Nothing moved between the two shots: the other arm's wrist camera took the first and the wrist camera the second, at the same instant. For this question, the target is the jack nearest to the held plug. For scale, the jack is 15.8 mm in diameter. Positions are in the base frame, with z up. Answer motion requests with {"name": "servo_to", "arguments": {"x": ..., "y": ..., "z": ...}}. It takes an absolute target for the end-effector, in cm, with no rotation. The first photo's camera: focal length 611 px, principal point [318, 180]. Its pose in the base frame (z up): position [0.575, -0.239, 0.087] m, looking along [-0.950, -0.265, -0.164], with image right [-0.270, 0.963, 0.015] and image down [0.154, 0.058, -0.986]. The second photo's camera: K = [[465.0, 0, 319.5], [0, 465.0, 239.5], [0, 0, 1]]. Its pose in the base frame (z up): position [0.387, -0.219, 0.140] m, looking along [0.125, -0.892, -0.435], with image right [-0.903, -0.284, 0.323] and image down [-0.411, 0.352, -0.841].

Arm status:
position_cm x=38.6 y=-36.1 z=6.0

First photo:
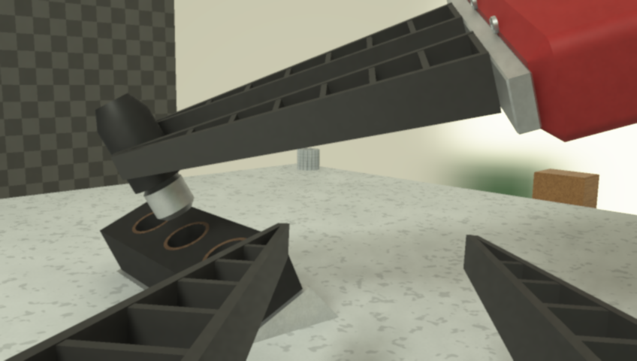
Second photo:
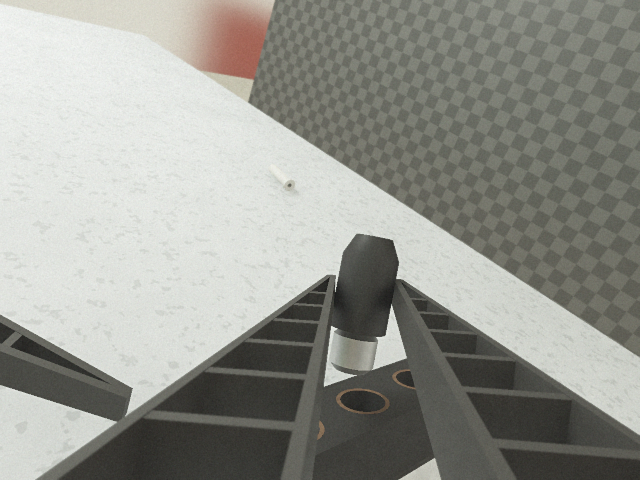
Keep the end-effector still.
{"name": "servo_to", "arguments": {"x": 38.6, "y": -36.1, "z": 6.0}}

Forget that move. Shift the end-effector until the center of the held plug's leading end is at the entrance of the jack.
{"name": "servo_to", "arguments": {"x": 37.7, "y": -36.3, "z": 4.9}}
